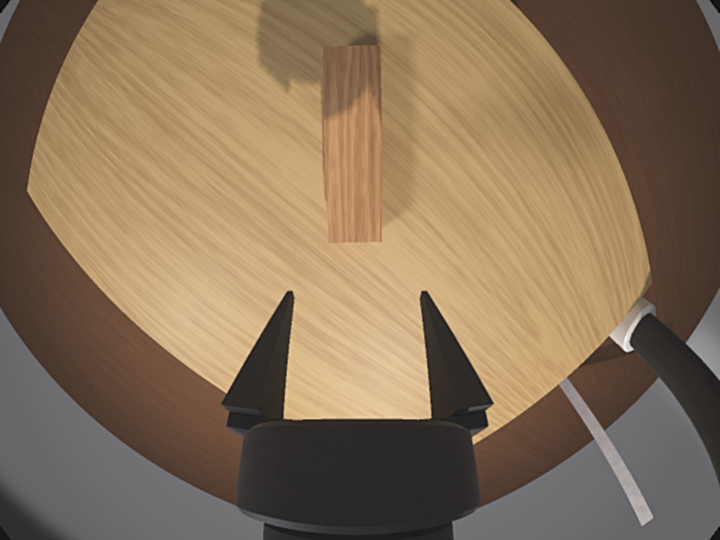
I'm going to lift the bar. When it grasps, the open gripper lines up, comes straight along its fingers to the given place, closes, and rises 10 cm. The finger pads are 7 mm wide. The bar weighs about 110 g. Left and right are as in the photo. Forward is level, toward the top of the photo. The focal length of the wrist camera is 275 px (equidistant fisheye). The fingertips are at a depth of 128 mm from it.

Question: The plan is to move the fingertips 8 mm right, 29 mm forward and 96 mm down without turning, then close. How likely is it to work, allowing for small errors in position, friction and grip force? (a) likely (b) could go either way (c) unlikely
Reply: b
